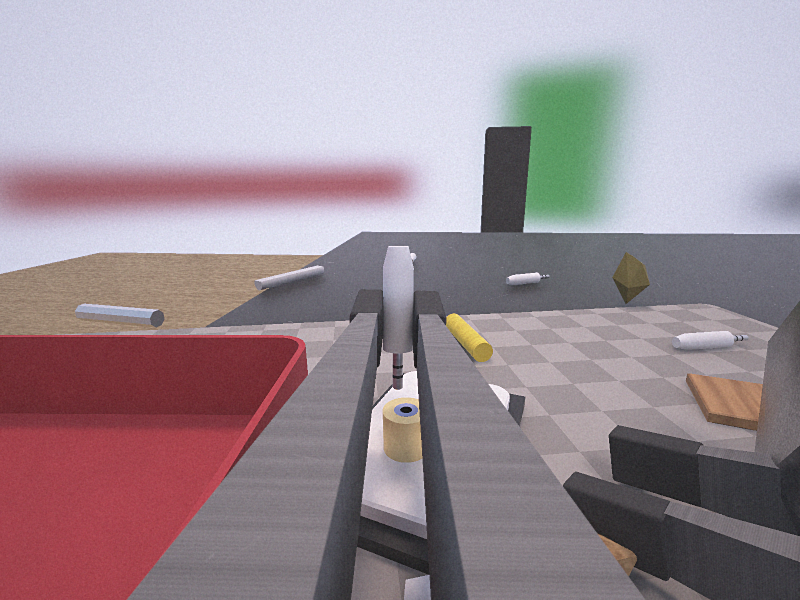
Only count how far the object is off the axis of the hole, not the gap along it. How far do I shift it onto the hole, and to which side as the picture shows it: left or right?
2.8 mm to the right
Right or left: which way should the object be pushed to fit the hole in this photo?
It should be pushed to the right.
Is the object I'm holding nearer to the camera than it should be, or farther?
It's farther than it should be.
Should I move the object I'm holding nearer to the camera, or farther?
I should move it nearer.
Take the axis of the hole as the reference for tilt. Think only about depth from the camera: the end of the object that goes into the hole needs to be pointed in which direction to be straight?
Away from the camera
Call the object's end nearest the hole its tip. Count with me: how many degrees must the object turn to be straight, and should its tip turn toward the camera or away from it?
8 degrees, away from the camera.
